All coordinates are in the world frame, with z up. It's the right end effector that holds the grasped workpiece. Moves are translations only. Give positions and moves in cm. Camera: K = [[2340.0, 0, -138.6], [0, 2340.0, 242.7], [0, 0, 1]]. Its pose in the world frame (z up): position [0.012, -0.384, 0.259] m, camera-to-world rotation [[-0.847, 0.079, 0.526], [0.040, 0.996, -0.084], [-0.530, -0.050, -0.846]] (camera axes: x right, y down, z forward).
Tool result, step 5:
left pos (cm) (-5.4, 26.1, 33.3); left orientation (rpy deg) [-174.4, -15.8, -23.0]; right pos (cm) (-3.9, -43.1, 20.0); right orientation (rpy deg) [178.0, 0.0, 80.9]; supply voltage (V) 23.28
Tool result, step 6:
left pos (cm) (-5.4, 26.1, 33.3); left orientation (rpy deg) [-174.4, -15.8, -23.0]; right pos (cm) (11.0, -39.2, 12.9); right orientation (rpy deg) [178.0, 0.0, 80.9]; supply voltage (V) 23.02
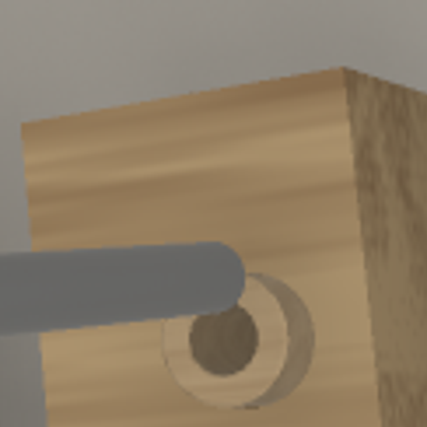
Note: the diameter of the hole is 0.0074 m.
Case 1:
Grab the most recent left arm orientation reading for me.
[-174.4, -15.8, -23.0]
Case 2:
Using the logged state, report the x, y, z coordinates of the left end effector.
(-5.4, 26.1, 33.3)
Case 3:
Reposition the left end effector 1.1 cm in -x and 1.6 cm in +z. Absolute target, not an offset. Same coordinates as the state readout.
(-6.5, 26.1, 34.9)
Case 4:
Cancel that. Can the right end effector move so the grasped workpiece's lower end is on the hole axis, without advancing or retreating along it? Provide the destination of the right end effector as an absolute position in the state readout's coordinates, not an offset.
(11.1, -38.6, 12.9)
